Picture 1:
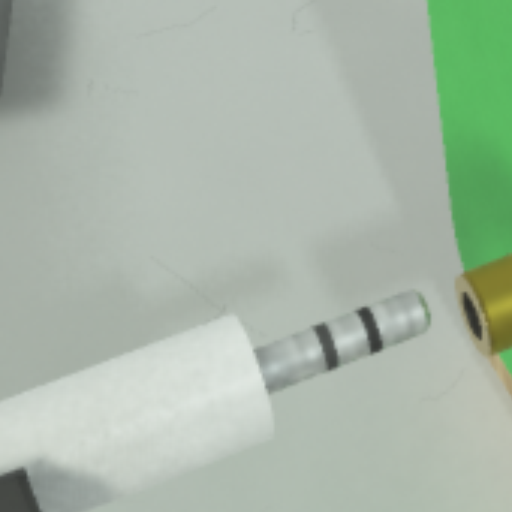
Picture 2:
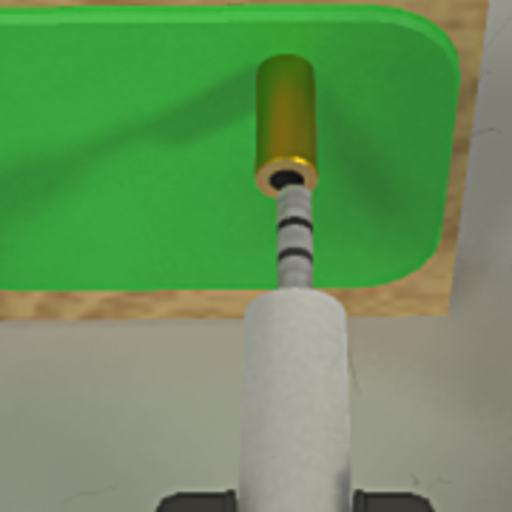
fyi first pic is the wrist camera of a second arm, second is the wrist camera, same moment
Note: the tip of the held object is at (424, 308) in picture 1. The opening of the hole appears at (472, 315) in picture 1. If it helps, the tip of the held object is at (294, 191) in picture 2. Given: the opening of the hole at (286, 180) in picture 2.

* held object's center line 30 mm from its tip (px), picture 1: (42, 457)
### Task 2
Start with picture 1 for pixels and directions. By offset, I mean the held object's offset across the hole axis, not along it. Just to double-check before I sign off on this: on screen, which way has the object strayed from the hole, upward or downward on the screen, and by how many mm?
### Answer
Upward, 1.9 mm
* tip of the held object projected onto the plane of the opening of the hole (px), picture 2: (294, 159)
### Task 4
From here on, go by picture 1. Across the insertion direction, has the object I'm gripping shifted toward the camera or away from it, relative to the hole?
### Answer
It has shifted toward the camera.
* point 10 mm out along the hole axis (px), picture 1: (353, 363)
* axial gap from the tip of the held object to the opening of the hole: 4.1 mm
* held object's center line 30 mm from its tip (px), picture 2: (294, 490)
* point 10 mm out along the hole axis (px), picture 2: (287, 262)
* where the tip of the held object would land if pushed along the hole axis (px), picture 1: (473, 289)
